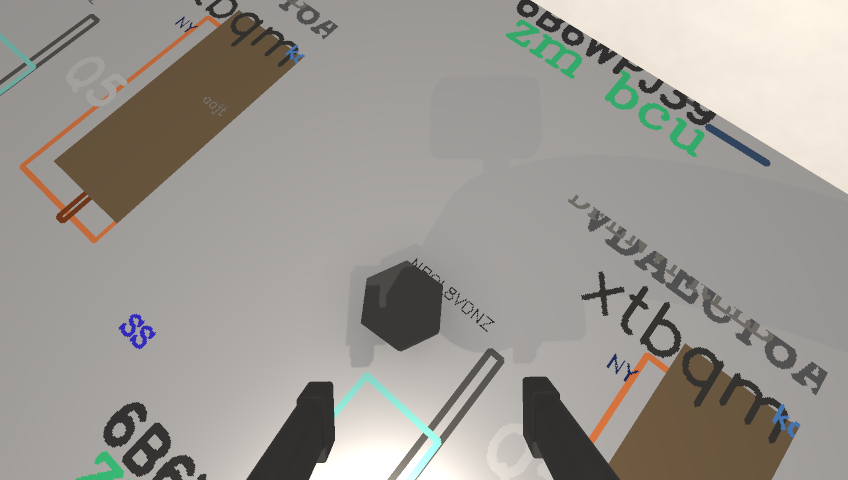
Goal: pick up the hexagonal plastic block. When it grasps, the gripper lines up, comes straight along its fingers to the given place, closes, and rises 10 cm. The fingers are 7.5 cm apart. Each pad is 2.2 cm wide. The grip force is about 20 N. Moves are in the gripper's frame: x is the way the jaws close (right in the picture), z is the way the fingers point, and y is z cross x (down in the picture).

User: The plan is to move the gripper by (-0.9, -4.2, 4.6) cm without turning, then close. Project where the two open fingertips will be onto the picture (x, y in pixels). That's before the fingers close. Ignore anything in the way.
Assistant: (334, 287) and (482, 283)

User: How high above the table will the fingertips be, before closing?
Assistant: 2.4 cm

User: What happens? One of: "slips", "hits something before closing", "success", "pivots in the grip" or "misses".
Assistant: success
